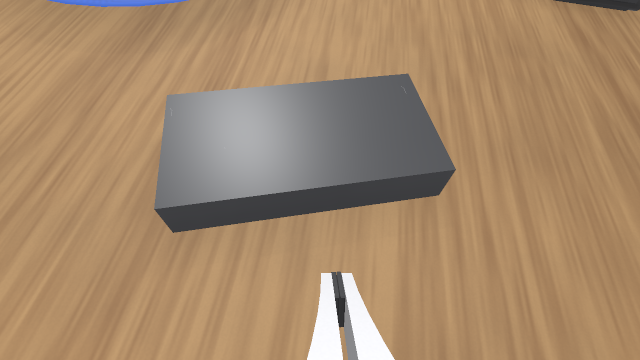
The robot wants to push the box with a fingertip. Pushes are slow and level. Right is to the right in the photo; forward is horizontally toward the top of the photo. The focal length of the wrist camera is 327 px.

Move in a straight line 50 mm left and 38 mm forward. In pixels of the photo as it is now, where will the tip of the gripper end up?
[209, 187]

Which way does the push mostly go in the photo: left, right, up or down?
left

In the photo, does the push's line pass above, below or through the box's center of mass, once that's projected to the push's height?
Below it

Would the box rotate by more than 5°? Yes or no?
Yes

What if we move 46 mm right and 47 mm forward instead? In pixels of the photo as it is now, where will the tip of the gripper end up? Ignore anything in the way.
[439, 173]

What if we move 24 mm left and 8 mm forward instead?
[267, 260]

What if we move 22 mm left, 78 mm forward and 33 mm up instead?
[279, 57]

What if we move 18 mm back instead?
[337, 343]
